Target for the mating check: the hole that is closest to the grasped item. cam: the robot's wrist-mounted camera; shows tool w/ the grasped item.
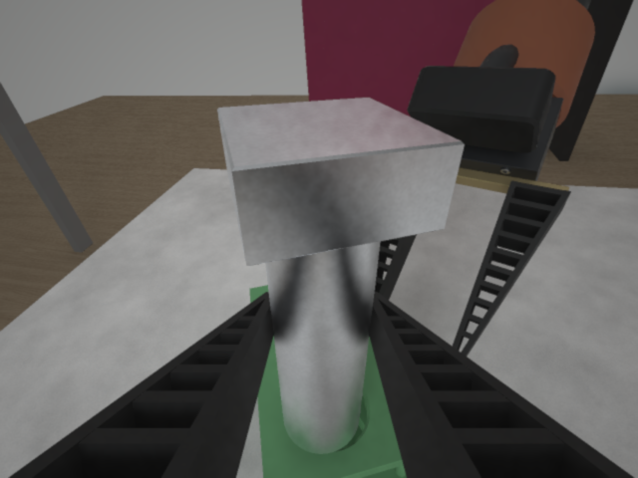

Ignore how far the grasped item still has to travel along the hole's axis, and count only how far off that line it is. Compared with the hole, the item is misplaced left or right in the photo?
Left
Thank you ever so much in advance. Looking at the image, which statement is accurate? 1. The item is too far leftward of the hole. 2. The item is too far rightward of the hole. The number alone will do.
1
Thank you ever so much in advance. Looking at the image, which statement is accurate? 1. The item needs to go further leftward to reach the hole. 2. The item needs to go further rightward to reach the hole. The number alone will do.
2
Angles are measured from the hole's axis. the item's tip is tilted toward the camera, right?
yes
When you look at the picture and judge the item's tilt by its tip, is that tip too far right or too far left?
The tip is too far left.
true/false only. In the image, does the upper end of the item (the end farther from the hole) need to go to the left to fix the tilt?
true
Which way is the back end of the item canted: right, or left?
It's canted right.
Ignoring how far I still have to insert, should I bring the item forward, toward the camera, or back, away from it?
I should bring it back.
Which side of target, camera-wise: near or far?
Near.
